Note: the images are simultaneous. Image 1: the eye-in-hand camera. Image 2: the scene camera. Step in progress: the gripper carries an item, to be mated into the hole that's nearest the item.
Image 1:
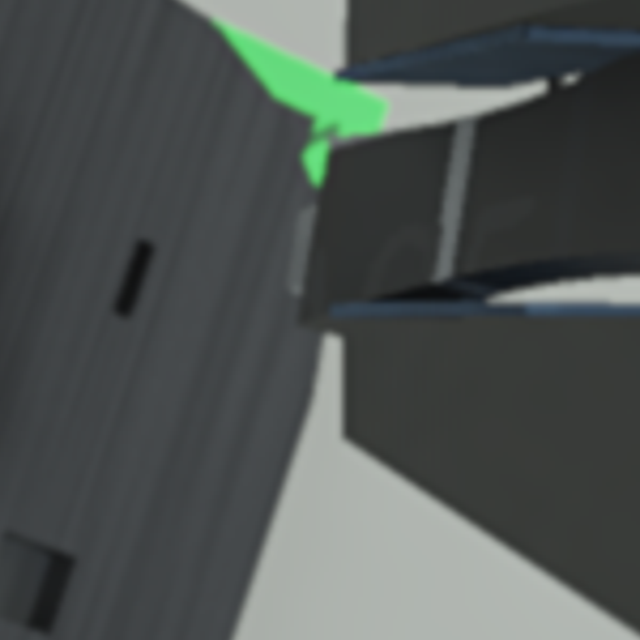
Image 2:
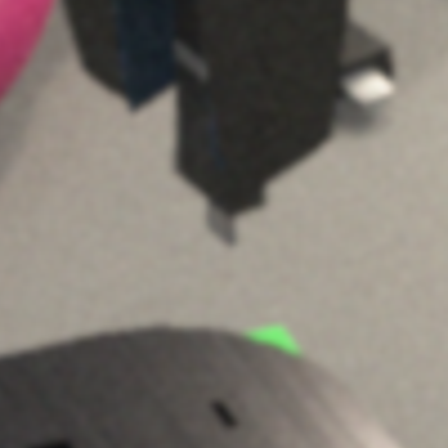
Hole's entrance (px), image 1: (134, 278)
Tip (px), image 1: (299, 252)
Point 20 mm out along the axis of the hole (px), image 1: (301, 254)
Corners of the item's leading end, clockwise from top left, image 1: (299, 210), (312, 214), (299, 293), (285, 290)
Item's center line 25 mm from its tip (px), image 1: (583, 181)
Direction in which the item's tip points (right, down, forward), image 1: [-0.48, 0.13, 0.87]
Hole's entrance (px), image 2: (224, 414)
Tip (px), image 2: (221, 236)
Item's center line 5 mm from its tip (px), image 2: (219, 187)
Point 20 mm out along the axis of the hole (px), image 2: (222, 234)
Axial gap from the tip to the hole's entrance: 19.7 mm
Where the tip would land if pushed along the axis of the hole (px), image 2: (223, 413)
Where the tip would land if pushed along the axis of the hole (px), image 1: (135, 275)
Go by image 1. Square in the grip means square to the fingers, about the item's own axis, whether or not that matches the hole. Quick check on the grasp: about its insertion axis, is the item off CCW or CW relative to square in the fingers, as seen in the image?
CW
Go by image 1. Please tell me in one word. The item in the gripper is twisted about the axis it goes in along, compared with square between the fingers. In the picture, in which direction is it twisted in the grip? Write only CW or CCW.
CW
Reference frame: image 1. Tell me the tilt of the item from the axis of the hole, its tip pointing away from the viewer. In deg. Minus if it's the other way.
-1
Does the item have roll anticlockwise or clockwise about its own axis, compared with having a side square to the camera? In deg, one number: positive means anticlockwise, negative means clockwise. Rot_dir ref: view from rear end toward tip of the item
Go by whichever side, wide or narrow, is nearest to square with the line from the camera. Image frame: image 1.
-27
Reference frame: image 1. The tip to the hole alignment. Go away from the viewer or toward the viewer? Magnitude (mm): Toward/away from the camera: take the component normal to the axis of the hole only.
Toward, 0.1 mm
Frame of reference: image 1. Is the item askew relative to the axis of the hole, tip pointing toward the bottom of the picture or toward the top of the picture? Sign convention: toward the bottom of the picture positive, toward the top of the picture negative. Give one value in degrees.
3
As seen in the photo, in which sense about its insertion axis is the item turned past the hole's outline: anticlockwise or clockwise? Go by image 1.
anticlockwise
